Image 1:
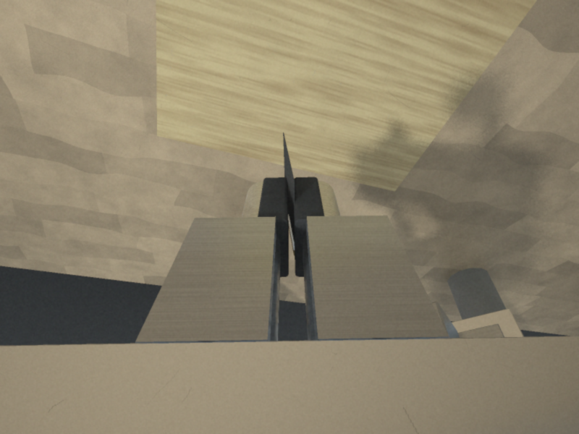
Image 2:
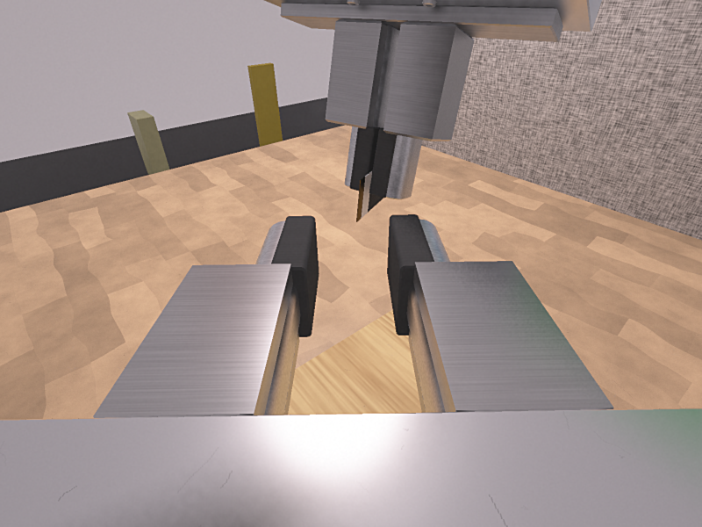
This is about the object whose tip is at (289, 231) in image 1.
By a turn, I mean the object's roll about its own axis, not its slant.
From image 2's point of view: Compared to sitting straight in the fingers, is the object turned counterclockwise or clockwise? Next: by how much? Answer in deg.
clockwise, 8°
